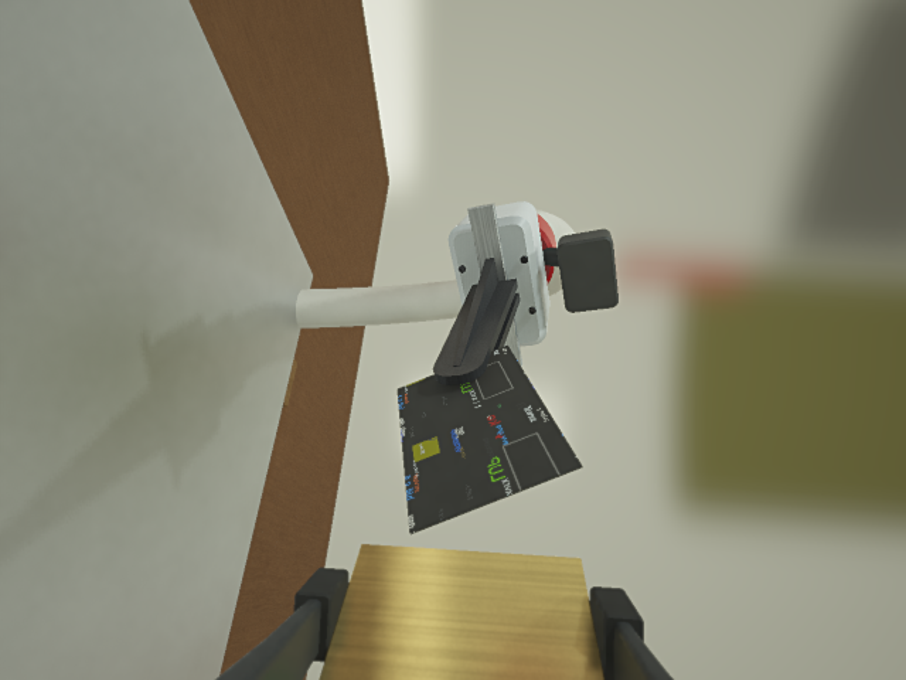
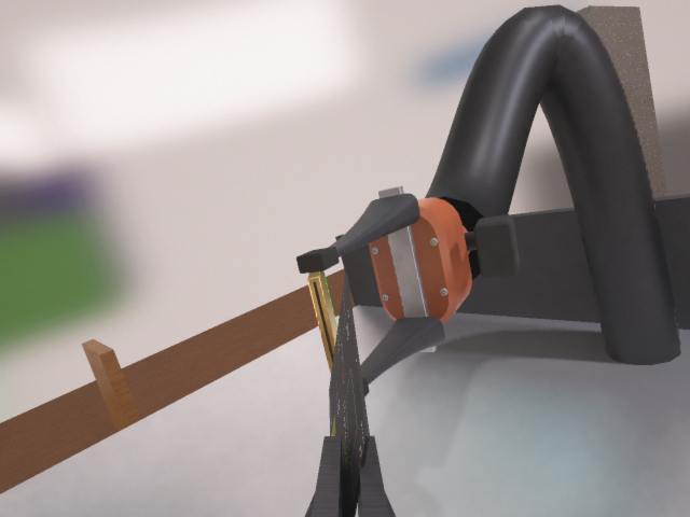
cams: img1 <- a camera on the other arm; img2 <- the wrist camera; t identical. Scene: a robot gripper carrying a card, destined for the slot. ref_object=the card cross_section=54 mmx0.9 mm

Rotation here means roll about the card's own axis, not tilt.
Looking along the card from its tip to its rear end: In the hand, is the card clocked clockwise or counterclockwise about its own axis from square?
counterclockwise

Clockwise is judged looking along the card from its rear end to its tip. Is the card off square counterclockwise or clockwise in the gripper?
clockwise

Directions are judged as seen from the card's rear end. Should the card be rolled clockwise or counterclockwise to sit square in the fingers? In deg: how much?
counterclockwise, 8°
